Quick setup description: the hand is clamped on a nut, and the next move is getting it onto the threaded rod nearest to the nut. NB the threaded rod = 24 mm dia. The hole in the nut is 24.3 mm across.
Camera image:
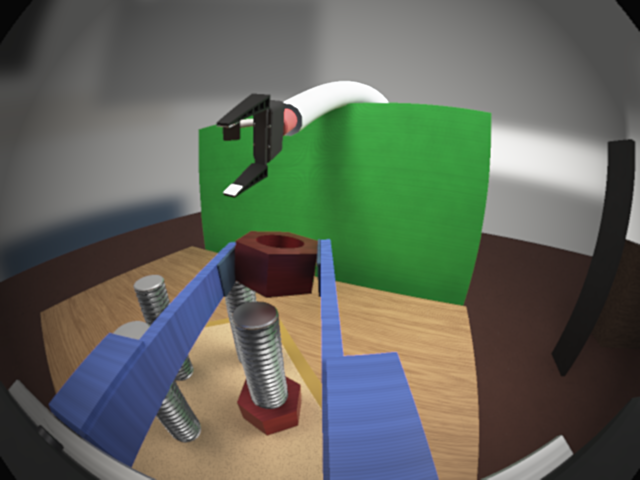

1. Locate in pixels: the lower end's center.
[276, 278]

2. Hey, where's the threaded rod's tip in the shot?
[254, 312]

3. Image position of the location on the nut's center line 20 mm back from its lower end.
[280, 241]

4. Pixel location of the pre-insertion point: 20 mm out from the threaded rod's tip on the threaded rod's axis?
[250, 275]

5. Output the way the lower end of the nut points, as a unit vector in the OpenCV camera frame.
[-0.15, 0.95, 0.28]

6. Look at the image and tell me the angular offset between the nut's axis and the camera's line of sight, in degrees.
66°

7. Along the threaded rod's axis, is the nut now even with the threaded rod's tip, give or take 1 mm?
No

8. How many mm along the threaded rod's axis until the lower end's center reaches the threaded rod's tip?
10.9 mm

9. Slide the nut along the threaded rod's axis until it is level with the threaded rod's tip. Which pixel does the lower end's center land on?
[277, 296]

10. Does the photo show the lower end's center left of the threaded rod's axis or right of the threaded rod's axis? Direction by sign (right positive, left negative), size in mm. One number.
12.8

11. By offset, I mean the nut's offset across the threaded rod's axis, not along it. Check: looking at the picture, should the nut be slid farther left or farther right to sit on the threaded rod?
Farther left

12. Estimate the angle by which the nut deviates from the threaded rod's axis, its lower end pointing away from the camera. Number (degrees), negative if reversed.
-1

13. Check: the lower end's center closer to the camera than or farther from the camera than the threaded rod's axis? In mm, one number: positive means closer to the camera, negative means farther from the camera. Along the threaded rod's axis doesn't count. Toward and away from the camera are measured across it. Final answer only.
-13.4

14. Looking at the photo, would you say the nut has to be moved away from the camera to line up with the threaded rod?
No
